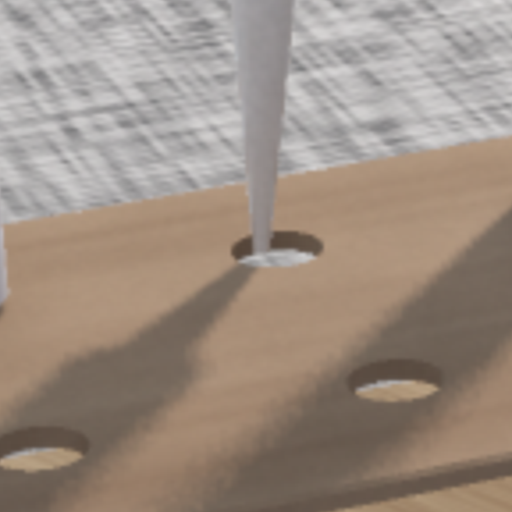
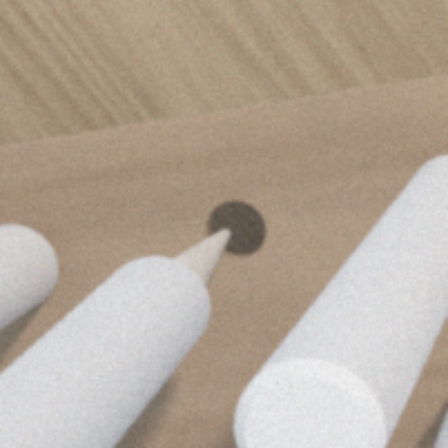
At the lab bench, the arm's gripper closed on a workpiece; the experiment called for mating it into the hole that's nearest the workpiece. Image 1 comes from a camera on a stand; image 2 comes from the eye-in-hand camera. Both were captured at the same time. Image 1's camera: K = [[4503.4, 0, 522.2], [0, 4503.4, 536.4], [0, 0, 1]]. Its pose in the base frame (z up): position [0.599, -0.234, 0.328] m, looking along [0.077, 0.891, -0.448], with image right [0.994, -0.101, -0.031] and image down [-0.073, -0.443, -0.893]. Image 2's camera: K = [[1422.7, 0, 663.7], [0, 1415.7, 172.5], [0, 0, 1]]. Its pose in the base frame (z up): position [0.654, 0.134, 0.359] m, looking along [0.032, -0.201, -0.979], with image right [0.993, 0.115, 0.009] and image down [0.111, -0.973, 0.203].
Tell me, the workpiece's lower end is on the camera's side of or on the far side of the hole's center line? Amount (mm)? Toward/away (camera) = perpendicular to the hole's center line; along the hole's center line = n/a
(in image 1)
camera's side, 0.7 mm
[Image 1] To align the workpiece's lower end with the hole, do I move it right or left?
right
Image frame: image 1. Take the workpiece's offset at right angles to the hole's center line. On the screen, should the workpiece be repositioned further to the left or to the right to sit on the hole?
It should be repositioned further to the right.
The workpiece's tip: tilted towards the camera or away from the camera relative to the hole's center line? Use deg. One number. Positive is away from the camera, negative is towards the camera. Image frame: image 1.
-1
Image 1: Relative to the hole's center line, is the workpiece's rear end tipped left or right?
right
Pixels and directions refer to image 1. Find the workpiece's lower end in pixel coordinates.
(261,251)
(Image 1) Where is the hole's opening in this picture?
(277,248)
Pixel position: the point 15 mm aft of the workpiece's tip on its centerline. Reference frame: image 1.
(262,67)
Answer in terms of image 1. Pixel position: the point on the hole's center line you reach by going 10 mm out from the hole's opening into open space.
(269,127)
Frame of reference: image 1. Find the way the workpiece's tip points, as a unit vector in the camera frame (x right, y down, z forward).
[-0.03, 0.90, 0.44]
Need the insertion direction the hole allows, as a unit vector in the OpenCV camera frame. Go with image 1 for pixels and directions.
[0.03, 0.89, 0.45]
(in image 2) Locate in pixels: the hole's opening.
(236,229)
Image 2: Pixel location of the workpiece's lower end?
(225,234)
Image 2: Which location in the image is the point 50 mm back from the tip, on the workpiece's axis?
(91,376)
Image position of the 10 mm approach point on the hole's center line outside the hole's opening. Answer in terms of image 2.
(211,251)
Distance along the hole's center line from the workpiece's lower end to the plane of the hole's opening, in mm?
0.2 mm
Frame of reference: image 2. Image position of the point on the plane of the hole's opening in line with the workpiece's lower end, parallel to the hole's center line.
(225,234)
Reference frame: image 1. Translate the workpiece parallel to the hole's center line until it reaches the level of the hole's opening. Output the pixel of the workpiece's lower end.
(261,253)
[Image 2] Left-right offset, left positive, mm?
1.3 mm
